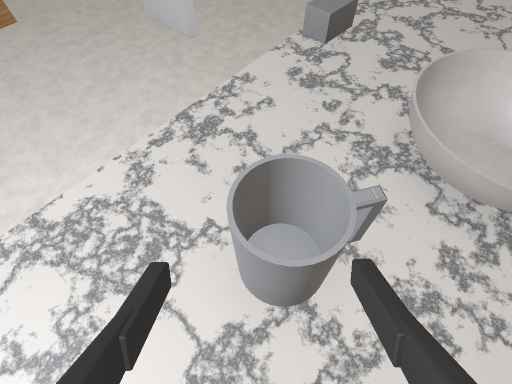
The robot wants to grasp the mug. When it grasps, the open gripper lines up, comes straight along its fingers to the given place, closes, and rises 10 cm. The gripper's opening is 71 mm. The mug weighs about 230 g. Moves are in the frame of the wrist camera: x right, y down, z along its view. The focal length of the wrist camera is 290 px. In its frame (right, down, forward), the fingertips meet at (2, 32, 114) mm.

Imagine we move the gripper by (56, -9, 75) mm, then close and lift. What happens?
A finger hits the mug on the way in.
